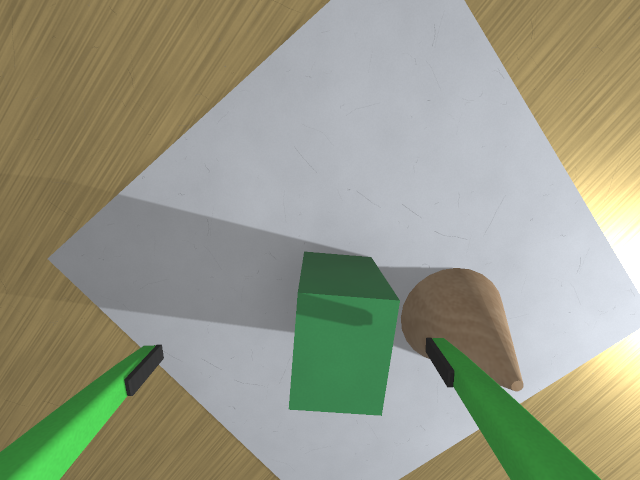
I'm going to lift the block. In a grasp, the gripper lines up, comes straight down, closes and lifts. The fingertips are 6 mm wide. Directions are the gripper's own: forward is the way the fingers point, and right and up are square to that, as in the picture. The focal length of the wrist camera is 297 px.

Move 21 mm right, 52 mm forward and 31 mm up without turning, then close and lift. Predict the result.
The fingers miss it, and close on air.
